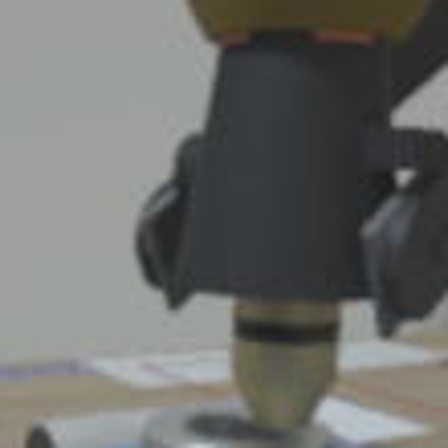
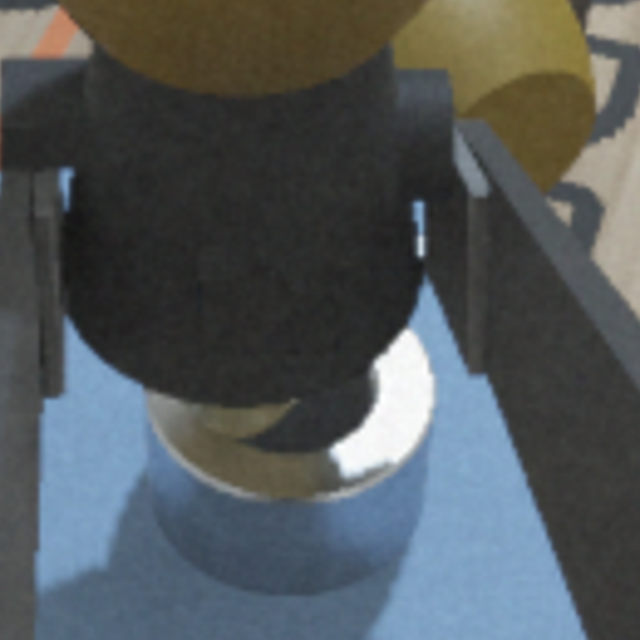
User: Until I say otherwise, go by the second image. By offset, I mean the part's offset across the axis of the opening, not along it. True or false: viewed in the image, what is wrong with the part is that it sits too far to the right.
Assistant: False

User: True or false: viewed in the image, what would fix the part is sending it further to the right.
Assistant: True

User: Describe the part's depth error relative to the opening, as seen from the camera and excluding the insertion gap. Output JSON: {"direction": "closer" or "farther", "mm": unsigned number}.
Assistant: {"direction": "closer", "mm": 3}
